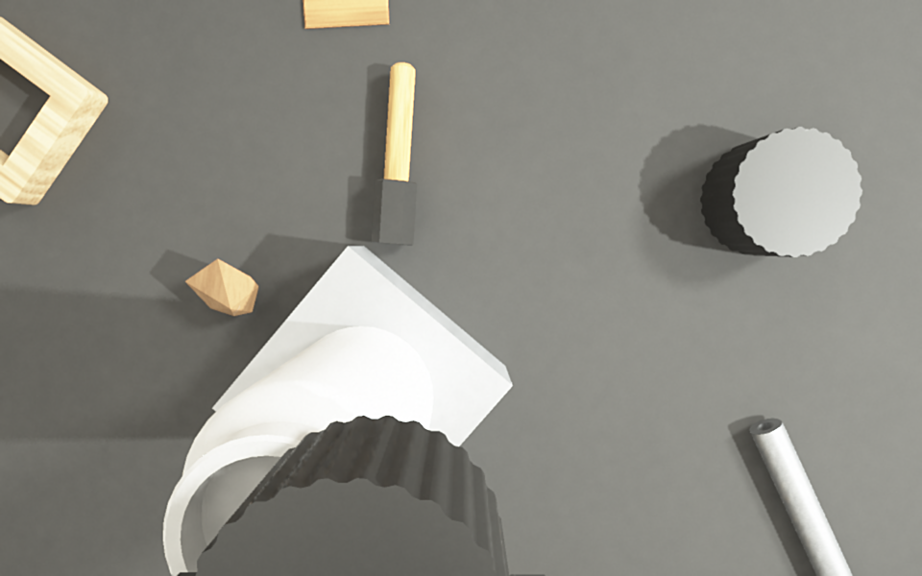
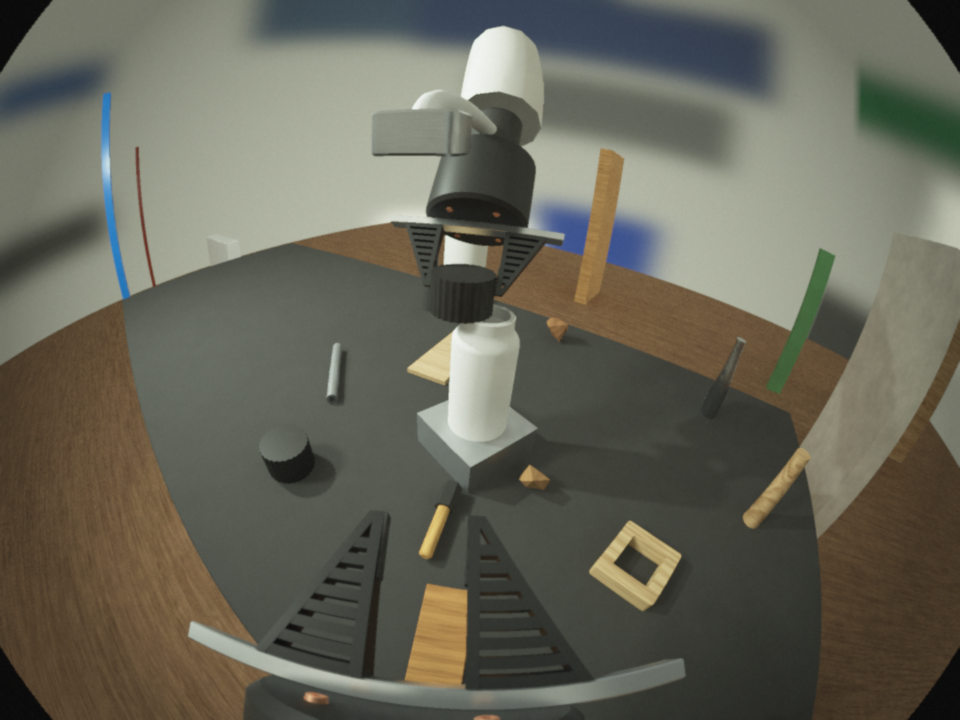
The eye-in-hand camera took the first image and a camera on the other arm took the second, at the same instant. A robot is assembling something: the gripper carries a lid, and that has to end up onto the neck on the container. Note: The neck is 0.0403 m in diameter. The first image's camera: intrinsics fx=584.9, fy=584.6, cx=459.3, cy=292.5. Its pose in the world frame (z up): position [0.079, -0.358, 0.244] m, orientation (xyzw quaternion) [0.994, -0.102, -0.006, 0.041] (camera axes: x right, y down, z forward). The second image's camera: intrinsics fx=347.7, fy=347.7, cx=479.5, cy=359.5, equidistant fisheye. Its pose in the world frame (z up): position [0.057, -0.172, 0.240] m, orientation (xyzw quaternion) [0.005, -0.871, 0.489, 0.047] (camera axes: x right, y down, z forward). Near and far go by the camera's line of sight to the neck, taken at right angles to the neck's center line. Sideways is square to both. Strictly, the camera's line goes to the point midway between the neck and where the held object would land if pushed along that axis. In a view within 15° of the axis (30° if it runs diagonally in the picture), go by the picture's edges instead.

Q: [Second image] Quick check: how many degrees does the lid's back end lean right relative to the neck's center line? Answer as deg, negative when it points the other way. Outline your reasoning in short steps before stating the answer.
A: Leading end at (461, 310)
20 mm back along its center line: (462, 284)
If it were straight, that would be at (462, 284)
The difference has a component of 0.0 px right
At about 1.4 px/mm, that's 0.0 / 1.4 = 0.0 mm
Its back end leans asin(0.0 / 20) = 0° that way
Answer: 0
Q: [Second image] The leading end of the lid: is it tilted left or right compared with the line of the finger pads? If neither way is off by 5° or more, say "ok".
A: ok
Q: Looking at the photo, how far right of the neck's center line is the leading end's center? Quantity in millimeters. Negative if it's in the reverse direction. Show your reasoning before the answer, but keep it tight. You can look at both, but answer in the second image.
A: Leading end at (461, 310), neck at (488, 313)
Gap along the axis ≈ 0.2 mm
Pushed straight on, it lands at (460, 310)
Its miss has a component of 28.0 px left
Scale that way ≈ 1.36 px/mm
Offset = 28.0 / 1.36 = 20.6 mm
Answer: -20.6
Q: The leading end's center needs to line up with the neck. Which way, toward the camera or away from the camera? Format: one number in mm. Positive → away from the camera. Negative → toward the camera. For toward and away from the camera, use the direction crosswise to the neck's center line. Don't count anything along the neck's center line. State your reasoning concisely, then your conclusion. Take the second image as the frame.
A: The second image: leading end at (461, 310), neck at (488, 313)
The first image: leading end at (377, 536), neck at (268, 541)
Let g be the gap along the axis, d the offset away from the second image's camera, and s the offset to the right in the second image
s ≈ -20.5 mm
In the second image it looks 0.6 mm out along the axis: 0.92 g + 0.4 d + 0.02 s = 0.6
In the first image it looks 16.7 mm across the axis (right is positive): 0.66 d - 0.75 s = 16.7
Solving: g = 0.2 mm, d = 2.0 mm
Answer: -2.0
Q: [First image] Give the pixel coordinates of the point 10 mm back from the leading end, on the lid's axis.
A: (369, 565)
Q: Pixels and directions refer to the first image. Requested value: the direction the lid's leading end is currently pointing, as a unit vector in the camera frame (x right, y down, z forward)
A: [0.00, -0.08, 1.00]
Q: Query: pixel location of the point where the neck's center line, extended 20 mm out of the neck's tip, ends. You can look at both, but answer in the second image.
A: (491, 288)
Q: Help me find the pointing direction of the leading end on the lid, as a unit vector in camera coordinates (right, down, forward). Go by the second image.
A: [-0.09, 0.85, 0.52]
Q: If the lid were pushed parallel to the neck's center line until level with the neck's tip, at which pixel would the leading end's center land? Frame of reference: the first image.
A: (377, 535)
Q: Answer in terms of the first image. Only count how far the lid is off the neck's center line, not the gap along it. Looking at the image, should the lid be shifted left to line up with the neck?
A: Yes
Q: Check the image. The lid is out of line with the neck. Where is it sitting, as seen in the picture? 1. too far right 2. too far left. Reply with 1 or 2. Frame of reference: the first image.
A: 1
